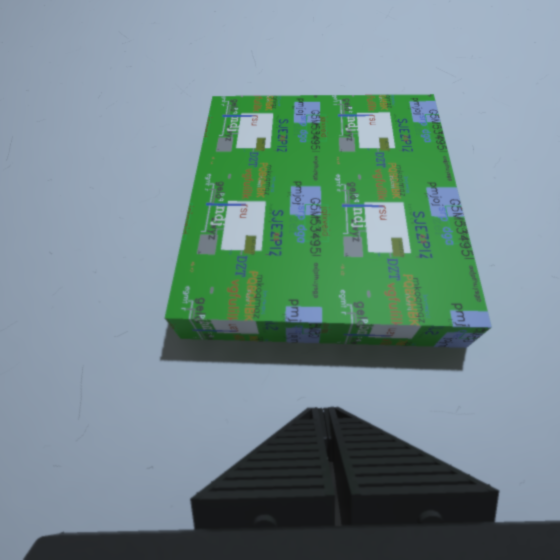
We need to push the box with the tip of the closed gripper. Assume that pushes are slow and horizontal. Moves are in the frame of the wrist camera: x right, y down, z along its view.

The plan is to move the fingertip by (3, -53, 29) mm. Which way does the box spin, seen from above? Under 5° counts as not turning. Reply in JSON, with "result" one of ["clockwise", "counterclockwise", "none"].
{"result": "none"}

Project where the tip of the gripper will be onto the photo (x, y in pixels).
(321, 269)

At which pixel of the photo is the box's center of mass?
(320, 203)
